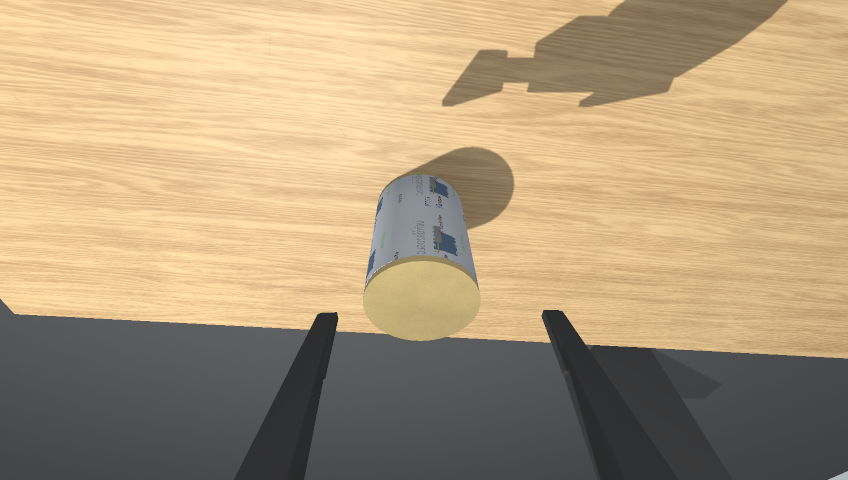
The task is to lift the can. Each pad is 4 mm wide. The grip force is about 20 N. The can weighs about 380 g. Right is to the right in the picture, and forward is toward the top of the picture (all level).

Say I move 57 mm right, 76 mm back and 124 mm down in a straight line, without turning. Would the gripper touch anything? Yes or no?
Yes
